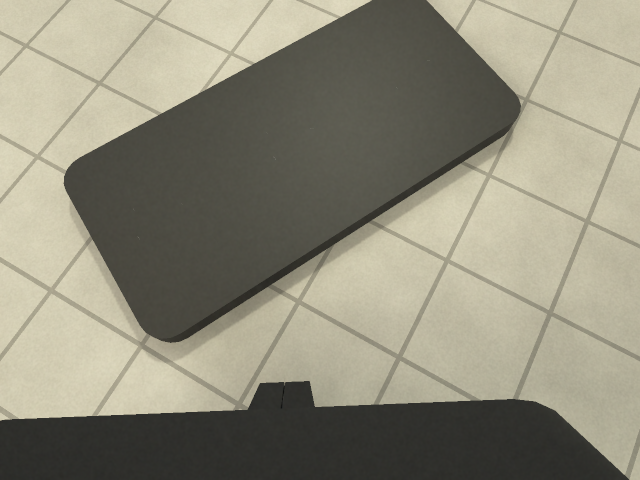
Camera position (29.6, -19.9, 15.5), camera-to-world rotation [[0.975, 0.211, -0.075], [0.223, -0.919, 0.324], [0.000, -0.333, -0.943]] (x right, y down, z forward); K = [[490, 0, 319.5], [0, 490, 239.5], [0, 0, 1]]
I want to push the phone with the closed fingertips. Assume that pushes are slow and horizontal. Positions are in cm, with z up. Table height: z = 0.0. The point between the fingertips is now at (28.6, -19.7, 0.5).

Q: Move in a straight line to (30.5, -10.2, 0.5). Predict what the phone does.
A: It slides, and turns counterclockwise by about 15° (seen from above).

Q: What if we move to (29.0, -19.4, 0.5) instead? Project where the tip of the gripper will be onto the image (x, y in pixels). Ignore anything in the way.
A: (301, 389)

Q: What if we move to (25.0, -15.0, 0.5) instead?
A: (214, 227)
